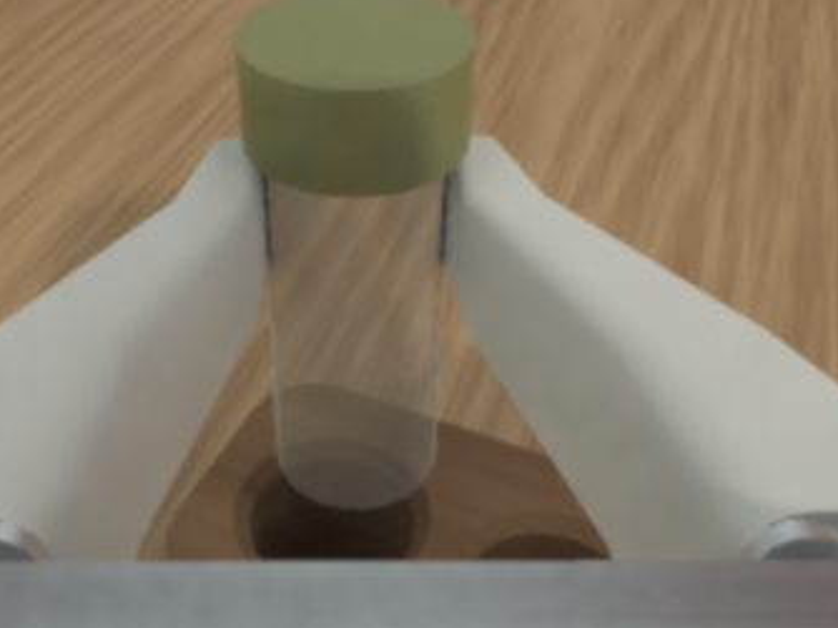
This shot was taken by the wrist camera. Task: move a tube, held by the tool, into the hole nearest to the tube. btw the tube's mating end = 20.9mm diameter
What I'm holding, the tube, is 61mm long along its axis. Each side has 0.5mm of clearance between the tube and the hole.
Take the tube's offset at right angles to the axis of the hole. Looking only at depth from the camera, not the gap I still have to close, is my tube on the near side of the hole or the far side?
It's on the far side.

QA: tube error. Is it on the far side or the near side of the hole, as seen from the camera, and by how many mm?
Far side, 5 mm

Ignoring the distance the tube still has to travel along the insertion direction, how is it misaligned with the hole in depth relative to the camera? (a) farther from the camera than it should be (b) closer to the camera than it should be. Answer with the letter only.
a

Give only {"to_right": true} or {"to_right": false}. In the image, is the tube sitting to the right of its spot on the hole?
{"to_right": true}

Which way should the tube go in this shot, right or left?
It should go left.
